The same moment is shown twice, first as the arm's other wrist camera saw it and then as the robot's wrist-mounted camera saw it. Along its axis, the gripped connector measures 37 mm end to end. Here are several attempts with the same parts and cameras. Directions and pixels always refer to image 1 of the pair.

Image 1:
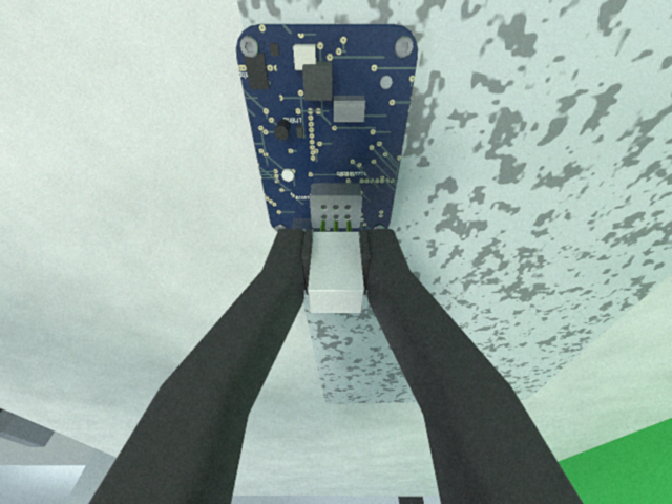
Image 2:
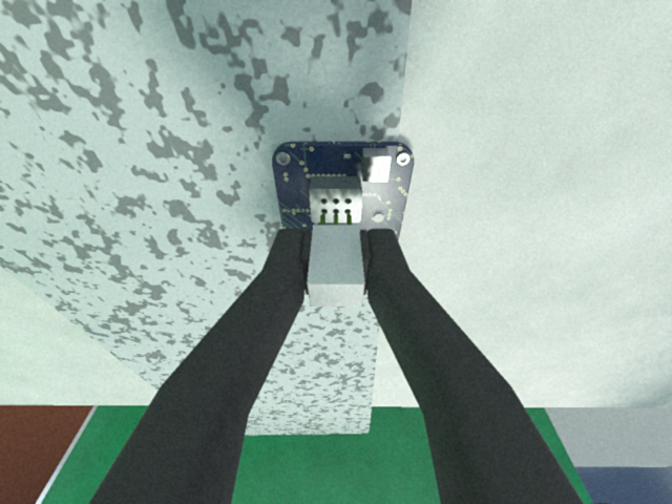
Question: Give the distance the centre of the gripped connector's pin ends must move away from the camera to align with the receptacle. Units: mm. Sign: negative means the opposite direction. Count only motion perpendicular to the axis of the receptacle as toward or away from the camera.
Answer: 0

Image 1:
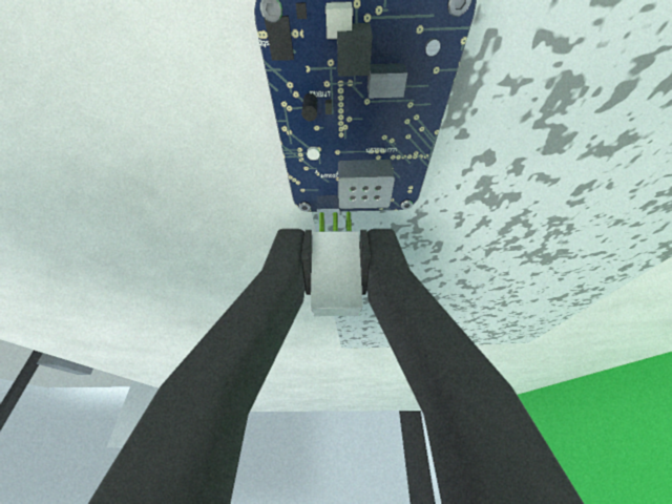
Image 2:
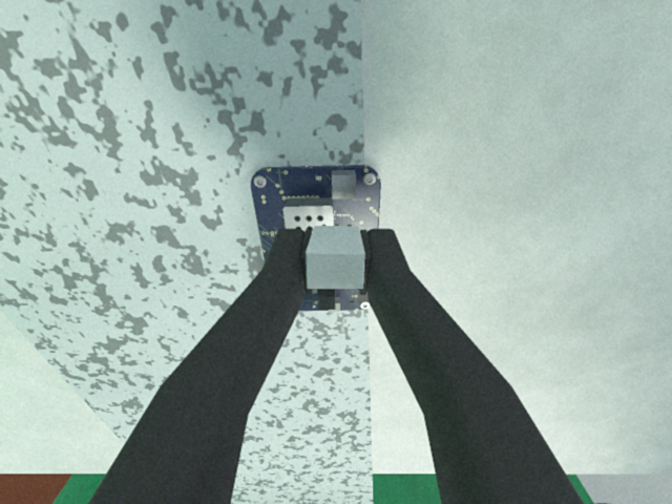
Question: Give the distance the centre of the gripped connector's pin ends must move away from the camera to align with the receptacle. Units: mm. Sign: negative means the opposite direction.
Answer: 0

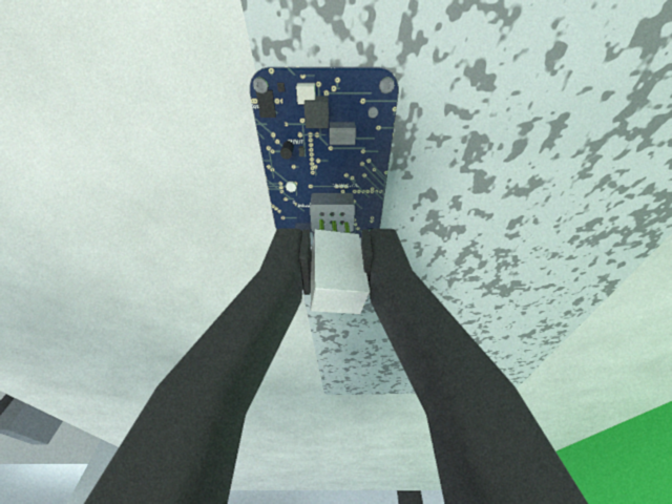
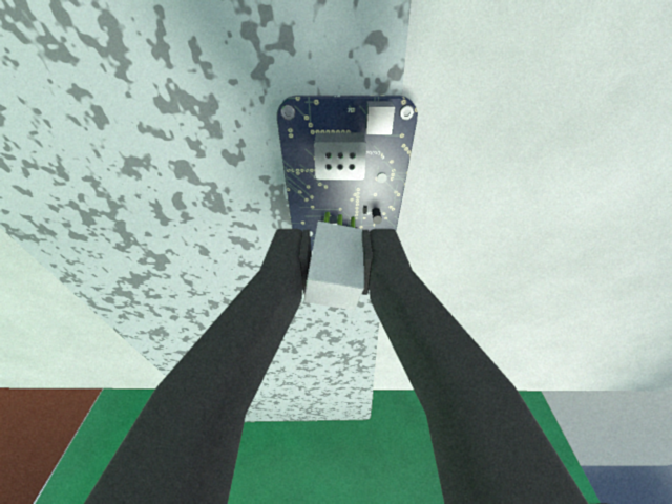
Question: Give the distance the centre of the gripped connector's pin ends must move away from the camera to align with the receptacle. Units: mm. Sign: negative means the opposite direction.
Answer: 14

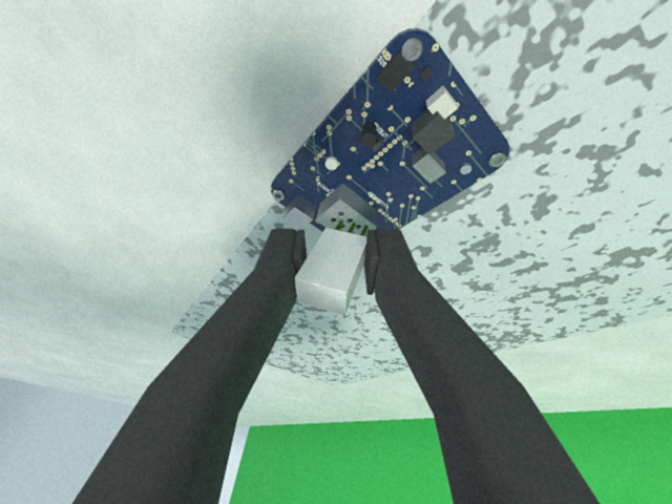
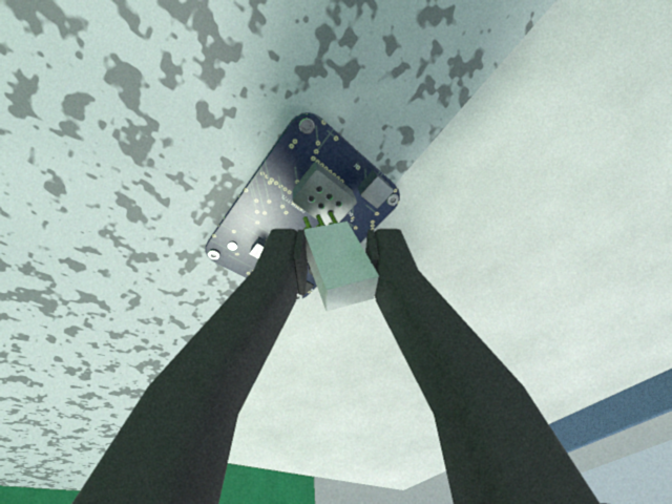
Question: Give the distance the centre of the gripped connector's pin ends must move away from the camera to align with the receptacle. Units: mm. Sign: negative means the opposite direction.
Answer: 5
